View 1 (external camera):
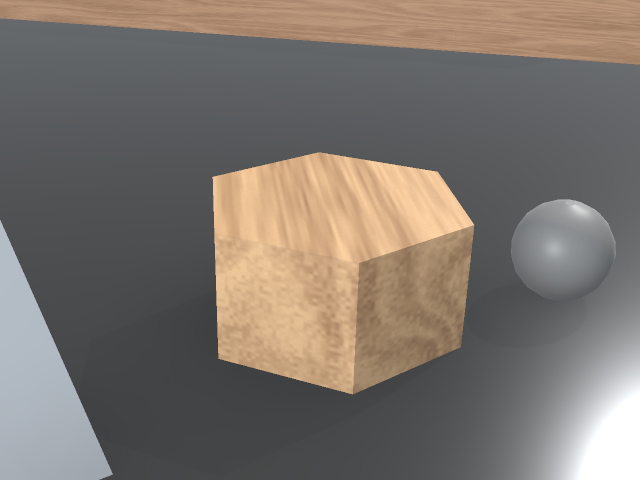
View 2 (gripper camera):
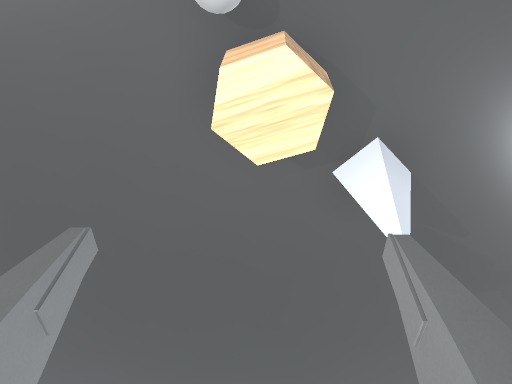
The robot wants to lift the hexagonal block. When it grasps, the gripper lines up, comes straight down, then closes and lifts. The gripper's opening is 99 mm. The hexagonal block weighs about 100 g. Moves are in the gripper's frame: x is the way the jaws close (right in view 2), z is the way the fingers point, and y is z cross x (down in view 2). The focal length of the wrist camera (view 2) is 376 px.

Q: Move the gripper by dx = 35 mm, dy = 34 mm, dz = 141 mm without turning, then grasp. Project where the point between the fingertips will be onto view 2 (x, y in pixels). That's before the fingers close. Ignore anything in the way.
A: (304, 143)

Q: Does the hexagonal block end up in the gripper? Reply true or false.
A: false

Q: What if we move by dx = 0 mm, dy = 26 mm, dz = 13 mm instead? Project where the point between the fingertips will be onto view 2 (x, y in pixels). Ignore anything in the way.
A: (242, 267)

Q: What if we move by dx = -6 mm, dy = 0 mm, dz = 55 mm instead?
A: (234, 161)
